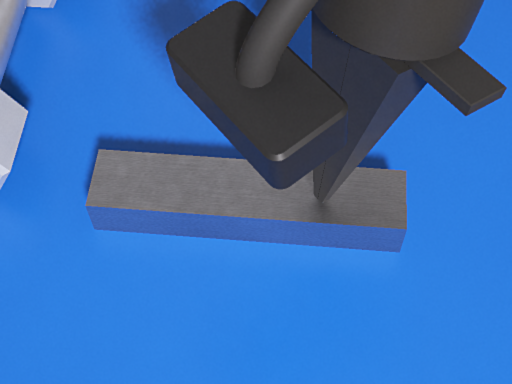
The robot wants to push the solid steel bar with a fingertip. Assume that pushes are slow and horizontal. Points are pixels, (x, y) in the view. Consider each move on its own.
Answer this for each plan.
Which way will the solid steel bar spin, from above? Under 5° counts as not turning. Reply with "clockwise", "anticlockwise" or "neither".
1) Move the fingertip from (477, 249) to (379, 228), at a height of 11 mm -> neither
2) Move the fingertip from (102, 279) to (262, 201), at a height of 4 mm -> clockwise
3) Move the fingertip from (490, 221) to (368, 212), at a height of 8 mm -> neither
